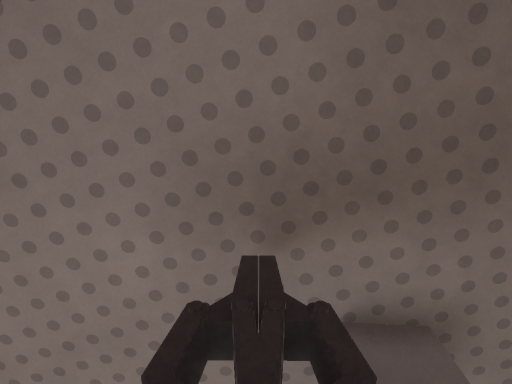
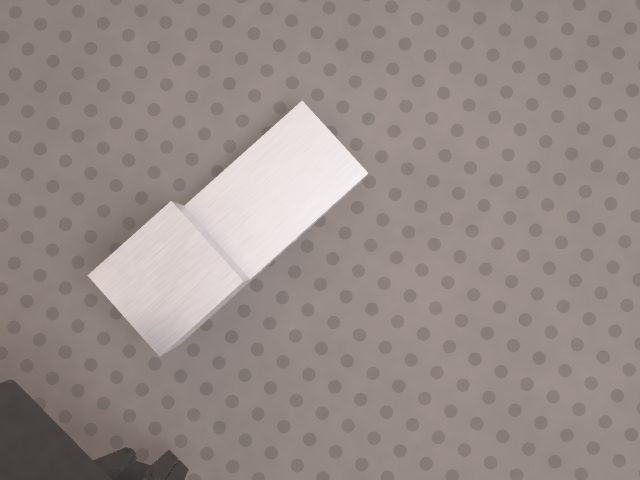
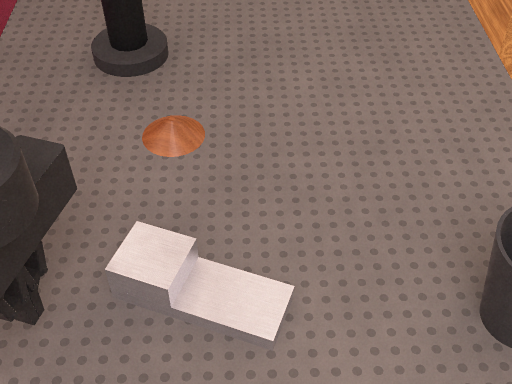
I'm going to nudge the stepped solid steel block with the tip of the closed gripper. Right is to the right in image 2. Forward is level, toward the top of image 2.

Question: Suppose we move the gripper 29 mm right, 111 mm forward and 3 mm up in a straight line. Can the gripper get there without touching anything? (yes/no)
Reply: no
